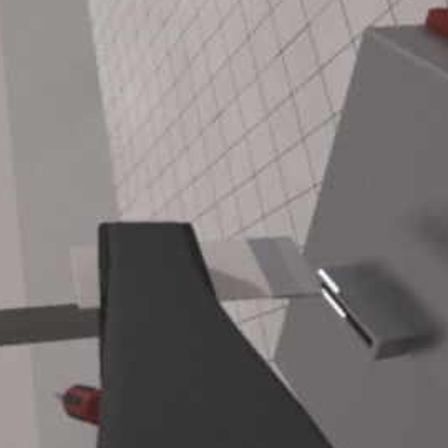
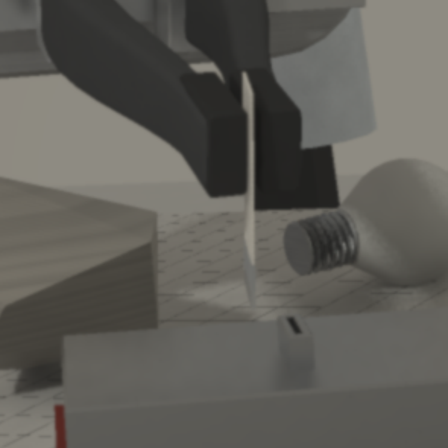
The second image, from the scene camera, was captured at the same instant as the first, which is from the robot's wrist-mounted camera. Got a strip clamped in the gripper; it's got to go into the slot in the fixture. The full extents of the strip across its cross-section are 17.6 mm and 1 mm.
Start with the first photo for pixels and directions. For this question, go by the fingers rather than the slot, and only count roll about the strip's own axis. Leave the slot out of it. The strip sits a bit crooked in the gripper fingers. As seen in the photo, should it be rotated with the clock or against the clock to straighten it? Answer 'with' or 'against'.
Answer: against

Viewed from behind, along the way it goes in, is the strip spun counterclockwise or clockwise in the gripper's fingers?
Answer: clockwise

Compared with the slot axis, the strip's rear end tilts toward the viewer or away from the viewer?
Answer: Away

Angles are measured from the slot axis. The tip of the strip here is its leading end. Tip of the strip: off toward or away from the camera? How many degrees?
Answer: Toward, 7°

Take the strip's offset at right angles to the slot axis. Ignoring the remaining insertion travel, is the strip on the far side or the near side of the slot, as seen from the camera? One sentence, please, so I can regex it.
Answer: It is on the near side.

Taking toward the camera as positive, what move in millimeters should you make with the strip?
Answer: -3.5 mm

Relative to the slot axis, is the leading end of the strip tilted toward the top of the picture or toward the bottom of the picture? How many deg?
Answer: 5° down

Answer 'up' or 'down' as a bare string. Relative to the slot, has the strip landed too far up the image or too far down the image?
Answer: up
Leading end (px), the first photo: (306, 264)
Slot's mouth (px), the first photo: (344, 312)
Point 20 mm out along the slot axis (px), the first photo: (257, 327)
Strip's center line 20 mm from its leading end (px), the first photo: (210, 269)
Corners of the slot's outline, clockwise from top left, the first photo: (321, 281), (371, 341), (369, 347), (319, 287)
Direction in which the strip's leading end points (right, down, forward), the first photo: [0.99, -0.04, 0.10]
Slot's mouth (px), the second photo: (294, 324)
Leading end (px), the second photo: (250, 295)
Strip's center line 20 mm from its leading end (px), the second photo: (248, 206)
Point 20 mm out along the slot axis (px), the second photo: (290, 234)
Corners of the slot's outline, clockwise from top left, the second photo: (286, 316), (293, 315), (303, 333), (296, 333)
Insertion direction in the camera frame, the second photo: [0.05, 0.99, 0.16]
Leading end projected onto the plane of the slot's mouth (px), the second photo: (252, 333)
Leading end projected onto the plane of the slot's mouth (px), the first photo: (342, 259)
